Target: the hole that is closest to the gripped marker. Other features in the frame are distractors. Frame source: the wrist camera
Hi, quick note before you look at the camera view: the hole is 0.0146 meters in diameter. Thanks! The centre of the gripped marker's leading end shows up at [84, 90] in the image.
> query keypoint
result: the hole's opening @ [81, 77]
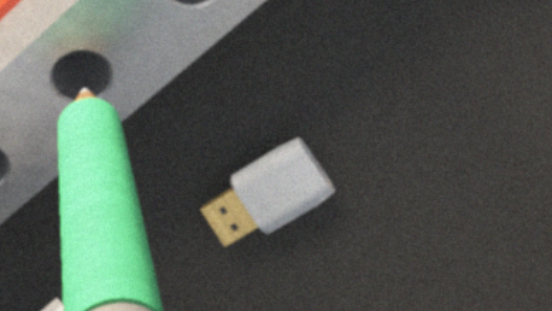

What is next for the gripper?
Swing the gripped marker's rear end 8.3° away from the camera, pivoting on its leading end. Move the gripped marker 3.8 mm toward the camera. Then guide it straight in.
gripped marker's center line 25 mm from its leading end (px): [91, 140]
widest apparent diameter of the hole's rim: 59 px
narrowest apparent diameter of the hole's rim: 50 px
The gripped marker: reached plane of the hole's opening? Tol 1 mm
yes
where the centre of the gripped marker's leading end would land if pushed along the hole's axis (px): [84, 90]
